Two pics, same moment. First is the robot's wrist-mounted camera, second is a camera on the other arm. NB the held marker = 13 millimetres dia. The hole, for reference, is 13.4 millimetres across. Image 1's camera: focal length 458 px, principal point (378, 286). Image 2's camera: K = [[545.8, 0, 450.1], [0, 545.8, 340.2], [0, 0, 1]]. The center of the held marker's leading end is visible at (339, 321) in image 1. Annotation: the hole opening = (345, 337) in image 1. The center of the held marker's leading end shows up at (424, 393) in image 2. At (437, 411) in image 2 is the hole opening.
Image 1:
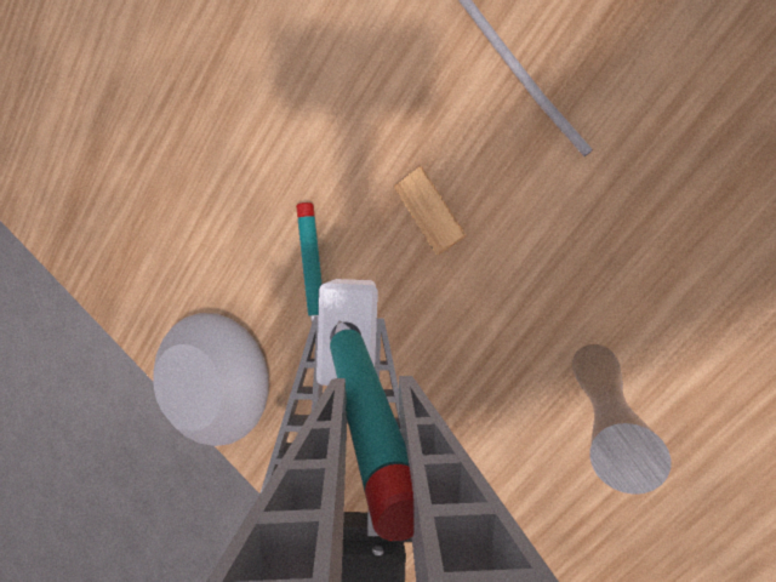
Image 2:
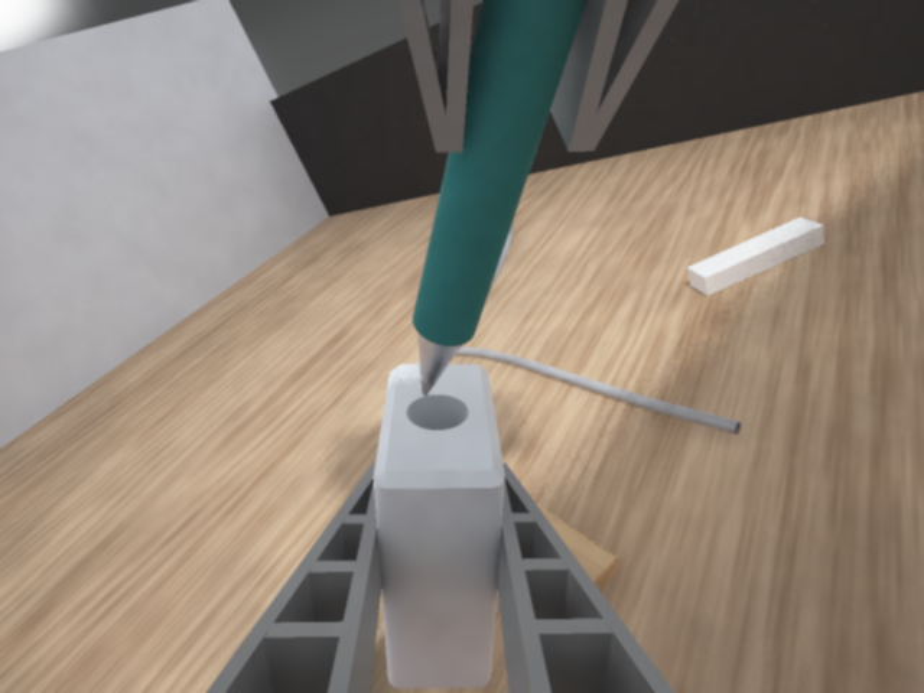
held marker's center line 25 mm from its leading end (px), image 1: (348, 348)
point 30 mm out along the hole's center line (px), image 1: (341, 350)
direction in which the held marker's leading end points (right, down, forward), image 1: [-0.21, -0.33, 0.92]
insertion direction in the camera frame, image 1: [-0.02, -0.04, 1.00]
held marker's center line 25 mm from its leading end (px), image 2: (447, 311)
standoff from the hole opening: 0.4 mm
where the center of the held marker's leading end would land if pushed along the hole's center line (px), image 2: (424, 394)
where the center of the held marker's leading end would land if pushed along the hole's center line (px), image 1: (339, 321)
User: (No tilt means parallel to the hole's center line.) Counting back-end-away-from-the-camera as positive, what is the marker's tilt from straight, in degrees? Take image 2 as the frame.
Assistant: -16.7 degrees
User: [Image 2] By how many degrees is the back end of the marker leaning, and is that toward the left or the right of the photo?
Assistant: 11.1°, toward the right.
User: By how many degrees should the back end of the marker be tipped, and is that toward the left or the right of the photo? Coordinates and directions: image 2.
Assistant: 11.1°, toward the left.
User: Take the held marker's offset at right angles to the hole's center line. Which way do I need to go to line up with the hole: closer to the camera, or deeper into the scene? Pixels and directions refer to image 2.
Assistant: Closer to the camera.
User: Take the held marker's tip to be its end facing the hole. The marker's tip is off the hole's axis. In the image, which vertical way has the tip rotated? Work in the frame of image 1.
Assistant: Up
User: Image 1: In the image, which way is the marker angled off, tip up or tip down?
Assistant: Tip up
